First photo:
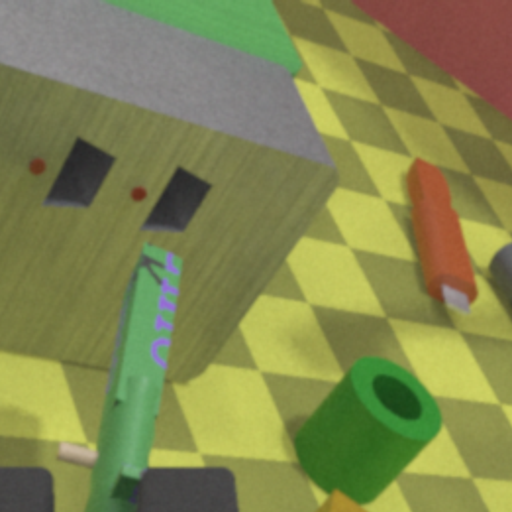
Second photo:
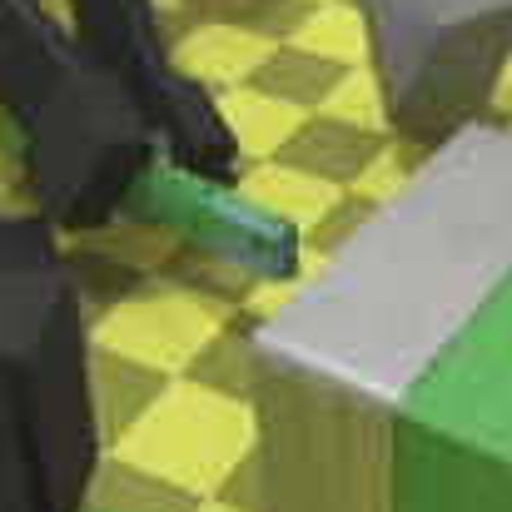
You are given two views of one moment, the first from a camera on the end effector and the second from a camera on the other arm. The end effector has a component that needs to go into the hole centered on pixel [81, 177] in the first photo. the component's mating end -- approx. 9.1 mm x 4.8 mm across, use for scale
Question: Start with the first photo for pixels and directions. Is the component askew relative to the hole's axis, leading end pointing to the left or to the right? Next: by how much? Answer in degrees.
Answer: Right, 21°
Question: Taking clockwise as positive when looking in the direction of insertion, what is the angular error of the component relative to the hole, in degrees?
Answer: -13°
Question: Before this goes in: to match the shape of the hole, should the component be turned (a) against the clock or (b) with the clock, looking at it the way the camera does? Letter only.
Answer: b
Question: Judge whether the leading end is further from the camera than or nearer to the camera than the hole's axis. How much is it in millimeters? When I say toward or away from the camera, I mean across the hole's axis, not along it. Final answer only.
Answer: Further, 5 mm
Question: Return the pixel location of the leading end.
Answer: [154, 271]
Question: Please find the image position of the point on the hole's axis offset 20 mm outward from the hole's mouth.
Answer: [117, 296]
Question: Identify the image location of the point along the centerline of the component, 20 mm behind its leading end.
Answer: [130, 412]
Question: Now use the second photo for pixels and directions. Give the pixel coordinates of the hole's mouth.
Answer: [391, 259]
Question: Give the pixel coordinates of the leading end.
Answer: [286, 256]
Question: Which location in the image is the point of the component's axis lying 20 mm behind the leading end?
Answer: [208, 216]
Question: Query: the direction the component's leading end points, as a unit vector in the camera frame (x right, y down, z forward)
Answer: [0.66, 0.35, -0.67]
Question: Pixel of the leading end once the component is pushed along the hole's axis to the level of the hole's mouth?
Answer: [365, 290]
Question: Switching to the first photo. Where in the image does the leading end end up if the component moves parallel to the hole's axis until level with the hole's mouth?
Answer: [129, 195]
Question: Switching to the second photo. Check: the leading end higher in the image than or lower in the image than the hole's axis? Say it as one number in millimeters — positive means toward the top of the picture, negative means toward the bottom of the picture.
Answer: -5
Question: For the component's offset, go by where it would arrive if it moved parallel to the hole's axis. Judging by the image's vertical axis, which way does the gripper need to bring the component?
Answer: Up
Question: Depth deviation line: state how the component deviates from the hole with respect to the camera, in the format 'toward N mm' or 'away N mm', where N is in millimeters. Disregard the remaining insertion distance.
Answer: toward 4 mm
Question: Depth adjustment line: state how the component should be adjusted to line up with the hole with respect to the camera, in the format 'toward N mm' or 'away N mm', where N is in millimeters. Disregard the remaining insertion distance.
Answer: away 4 mm
